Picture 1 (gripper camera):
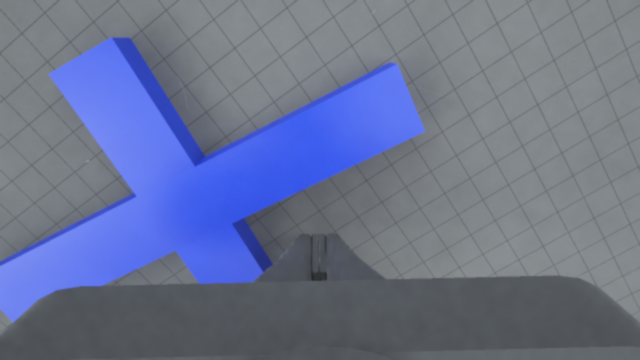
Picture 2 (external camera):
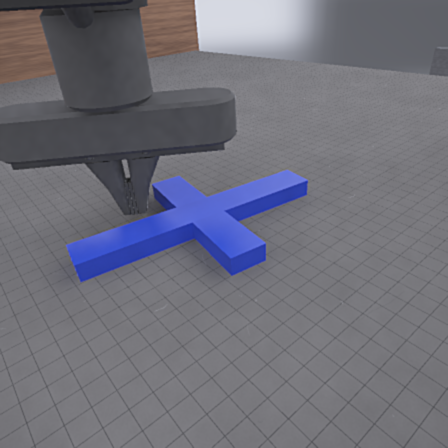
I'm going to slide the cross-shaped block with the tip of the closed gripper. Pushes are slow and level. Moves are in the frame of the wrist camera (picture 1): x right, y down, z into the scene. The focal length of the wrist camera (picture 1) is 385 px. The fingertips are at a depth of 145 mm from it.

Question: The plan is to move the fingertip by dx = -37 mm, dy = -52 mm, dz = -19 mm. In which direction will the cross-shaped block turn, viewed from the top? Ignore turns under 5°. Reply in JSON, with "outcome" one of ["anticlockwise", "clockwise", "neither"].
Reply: {"outcome": "anticlockwise"}
